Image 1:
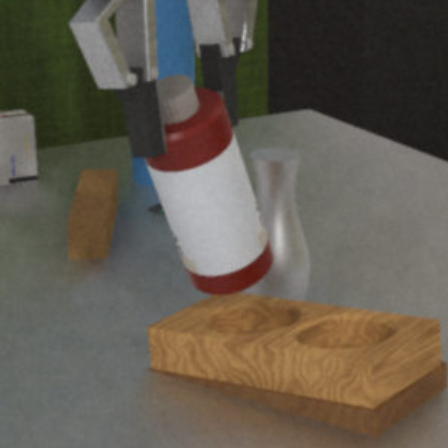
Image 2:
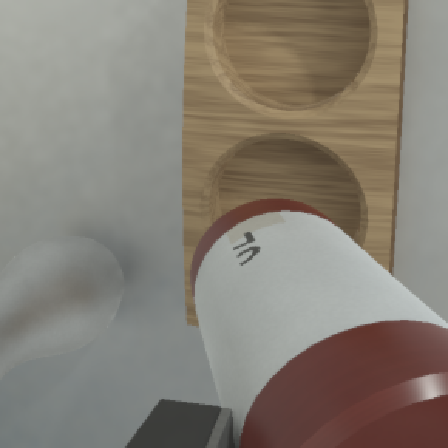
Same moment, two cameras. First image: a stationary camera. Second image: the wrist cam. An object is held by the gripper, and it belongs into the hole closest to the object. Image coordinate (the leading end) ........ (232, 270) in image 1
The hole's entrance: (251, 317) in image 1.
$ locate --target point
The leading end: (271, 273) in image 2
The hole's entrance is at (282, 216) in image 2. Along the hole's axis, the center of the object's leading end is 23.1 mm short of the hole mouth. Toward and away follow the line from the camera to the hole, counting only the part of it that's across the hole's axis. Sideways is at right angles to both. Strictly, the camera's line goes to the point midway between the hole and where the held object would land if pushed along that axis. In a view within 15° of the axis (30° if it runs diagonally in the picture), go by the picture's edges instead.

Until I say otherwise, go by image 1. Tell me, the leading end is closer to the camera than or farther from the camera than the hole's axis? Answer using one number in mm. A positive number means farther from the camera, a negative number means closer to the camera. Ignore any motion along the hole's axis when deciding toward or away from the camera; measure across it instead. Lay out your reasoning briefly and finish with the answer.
Image 1: leading end at (232, 270), hole at (251, 317)
Image 2: leading end at (271, 273), hole at (282, 216)
Let g be the gap along the axis, d the offset away from image 1's camera, and s the offset to the right in image 1
s ≈ -6.9 mm
In image 1 it looks 23.1 mm out along the axis: 0.95 g + 0.32 d = 23.1
In image 2 it looks 14.5 mm out along the axis: 0.35 g + 0.83 d - 0.43 s = 14.5
Solving: g = 22.9 mm, d = 4.2 mm
Final answer: 4.2
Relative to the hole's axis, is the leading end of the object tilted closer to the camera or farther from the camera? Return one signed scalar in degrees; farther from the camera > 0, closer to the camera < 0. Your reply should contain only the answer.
20
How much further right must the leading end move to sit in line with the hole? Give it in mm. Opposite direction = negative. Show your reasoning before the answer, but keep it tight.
Leading end at (232, 270), hole at (251, 317)
Gap along the axis ≈ 23.1 mm
Pushed straight in, it lands at (237, 315)
Its miss has a component of 14.5 px left
Scale that way ≈ 2.1 px/mm
Offset = 14.5 / 2.1 = 6.9 mm
Final answer: 6.9
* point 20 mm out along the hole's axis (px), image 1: (248, 277)
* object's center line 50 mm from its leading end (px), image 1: (202, 184)
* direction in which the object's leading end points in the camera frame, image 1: [0.27, 0.74, 0.62]
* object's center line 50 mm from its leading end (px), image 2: (331, 370)
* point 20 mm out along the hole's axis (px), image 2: (269, 240)
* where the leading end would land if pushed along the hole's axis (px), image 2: (285, 242)
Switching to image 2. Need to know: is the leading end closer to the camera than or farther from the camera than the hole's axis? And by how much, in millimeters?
farther, 6.9 mm
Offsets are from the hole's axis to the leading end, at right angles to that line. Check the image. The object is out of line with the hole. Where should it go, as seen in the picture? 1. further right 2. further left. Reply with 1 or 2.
2
